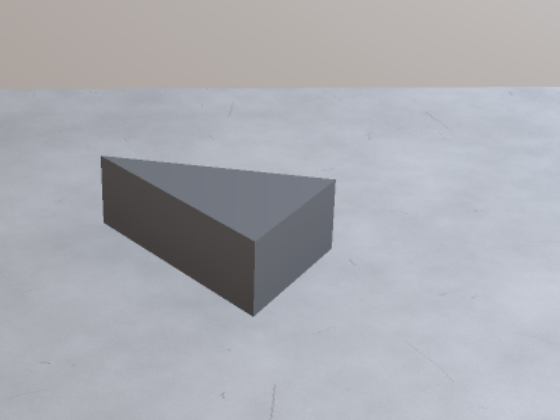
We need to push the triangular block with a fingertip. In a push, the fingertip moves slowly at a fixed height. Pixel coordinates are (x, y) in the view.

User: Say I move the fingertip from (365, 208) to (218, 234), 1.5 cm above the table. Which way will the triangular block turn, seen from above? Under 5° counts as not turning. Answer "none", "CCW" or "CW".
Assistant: CW
